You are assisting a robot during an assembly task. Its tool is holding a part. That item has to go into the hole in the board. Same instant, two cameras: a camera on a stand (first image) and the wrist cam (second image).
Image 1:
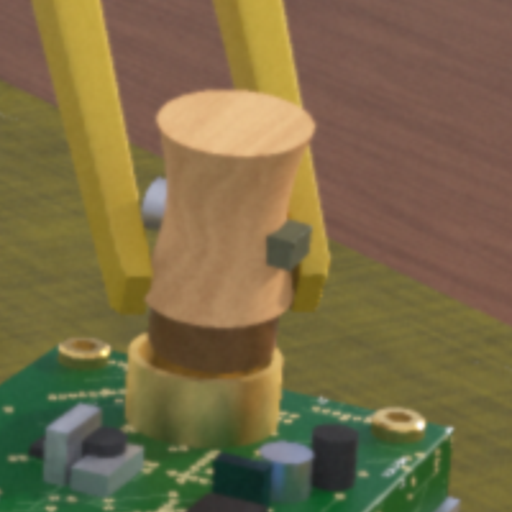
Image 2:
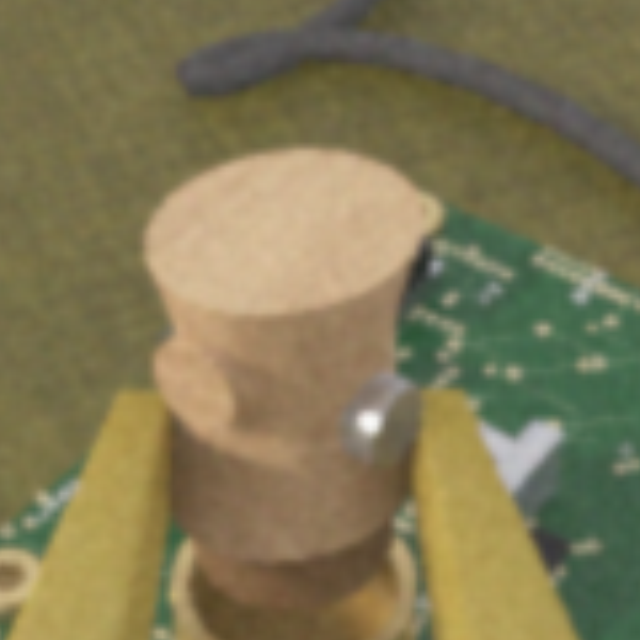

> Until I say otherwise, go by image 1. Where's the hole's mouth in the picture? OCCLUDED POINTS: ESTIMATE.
[205, 353]
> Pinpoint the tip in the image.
[210, 345]
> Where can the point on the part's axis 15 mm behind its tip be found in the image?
[223, 234]
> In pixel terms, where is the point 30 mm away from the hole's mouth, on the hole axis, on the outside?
[221, 123]
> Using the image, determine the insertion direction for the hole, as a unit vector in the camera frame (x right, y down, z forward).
[-0.06, 0.96, 0.26]
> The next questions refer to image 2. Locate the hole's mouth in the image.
[293, 582]
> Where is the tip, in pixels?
[293, 542]
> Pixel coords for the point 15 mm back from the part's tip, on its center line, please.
[289, 393]
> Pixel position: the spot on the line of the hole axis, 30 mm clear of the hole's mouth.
[293, 296]
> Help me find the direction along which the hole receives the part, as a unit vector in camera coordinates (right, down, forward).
[0.01, 0.77, 0.64]
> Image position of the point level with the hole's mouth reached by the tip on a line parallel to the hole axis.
[293, 560]
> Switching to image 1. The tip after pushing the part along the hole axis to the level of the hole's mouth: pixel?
[209, 360]
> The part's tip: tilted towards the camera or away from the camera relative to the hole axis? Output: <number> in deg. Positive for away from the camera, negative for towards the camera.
+5
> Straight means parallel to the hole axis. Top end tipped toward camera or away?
toward
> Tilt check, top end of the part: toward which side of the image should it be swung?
Left
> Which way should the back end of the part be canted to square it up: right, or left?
It should be canted left.
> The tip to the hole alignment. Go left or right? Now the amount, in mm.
left, 0.6 mm
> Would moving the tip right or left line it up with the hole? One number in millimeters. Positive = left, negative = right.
+0.6
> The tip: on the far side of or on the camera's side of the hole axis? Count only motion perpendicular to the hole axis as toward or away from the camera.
camera's side
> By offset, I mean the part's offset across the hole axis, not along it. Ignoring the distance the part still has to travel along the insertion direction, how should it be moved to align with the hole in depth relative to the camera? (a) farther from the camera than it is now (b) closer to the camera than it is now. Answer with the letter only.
a
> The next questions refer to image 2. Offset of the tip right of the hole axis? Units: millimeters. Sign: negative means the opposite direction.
0.0
